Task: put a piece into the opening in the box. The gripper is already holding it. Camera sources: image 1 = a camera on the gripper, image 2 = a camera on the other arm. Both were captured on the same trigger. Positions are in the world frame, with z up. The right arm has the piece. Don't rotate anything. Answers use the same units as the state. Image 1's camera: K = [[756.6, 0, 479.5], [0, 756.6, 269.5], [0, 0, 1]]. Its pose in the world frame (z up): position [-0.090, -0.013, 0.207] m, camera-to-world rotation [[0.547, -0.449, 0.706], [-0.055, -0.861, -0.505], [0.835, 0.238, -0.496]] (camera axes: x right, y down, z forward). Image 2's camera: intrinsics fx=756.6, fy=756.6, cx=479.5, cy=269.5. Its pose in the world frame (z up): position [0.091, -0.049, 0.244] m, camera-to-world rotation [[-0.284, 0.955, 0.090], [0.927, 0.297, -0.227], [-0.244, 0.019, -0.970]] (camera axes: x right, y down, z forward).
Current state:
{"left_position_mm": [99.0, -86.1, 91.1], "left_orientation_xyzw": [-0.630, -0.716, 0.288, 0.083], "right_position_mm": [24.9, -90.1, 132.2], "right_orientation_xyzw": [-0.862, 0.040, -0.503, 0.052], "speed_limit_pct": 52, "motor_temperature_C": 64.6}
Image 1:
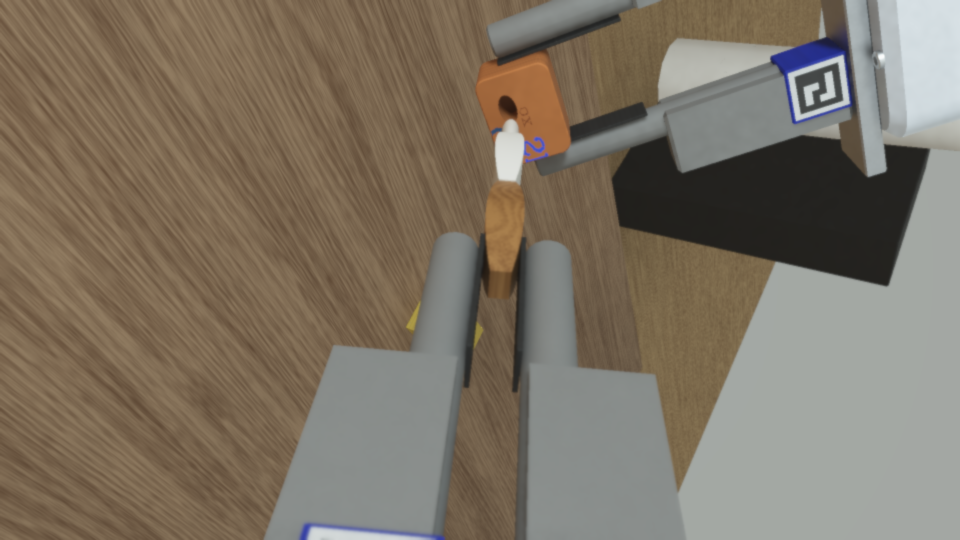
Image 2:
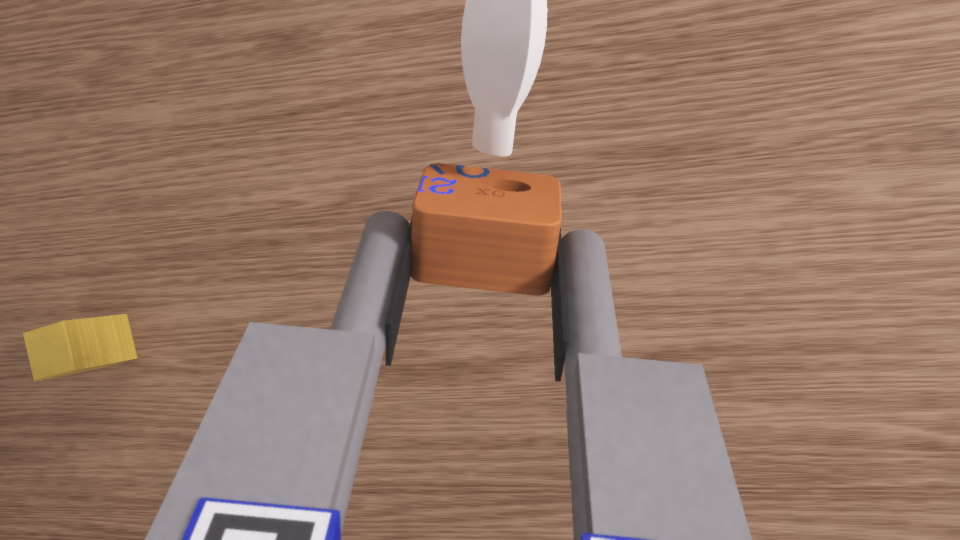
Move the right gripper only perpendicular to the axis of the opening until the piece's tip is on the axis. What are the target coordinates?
[24.4, -85.9, 131.7]

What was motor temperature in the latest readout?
64.6 C
